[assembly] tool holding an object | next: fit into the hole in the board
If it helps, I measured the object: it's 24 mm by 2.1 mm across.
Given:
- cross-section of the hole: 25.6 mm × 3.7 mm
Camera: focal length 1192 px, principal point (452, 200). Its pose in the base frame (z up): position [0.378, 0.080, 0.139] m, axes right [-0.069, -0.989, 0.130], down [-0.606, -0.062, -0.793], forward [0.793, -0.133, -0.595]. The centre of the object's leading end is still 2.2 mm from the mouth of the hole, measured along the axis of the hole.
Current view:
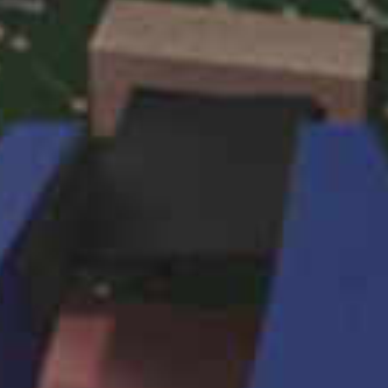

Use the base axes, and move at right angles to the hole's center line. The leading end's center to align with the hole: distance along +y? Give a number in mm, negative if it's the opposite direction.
0
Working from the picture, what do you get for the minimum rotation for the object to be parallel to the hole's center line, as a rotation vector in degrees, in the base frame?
[0, 0, 0]
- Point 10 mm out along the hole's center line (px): (217, 150)
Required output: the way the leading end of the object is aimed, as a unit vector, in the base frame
[1.00, -0.06, 0.00]
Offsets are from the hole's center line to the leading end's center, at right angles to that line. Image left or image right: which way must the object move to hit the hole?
Image right
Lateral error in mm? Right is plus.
-1 mm
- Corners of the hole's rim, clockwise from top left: (129, 84), (327, 105), (325, 128), (130, 108)
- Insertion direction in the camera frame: [-0.01, -0.60, 0.80]
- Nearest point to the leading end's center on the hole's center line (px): (226, 116)
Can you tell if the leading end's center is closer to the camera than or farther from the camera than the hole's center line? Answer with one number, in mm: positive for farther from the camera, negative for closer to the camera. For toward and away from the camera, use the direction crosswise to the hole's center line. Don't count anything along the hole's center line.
-2
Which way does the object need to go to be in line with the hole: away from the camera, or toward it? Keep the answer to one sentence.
It needs to go away from the camera.
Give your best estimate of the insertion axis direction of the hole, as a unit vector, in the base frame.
[1.00, -0.06, 0.00]
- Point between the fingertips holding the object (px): (200, 160)
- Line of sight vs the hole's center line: 33.8°
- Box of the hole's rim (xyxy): [129, 84, 327, 128]
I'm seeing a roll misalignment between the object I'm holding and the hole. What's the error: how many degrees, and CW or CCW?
7.4° CCW
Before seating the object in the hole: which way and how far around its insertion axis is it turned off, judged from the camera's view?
counterclockwise 7.4°
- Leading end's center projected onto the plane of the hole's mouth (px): (226, 91)
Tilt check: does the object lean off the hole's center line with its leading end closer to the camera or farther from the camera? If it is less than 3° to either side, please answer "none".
none
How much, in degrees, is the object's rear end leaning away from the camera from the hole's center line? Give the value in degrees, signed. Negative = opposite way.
0.0
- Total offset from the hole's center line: 2 mm
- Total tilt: 0.0°
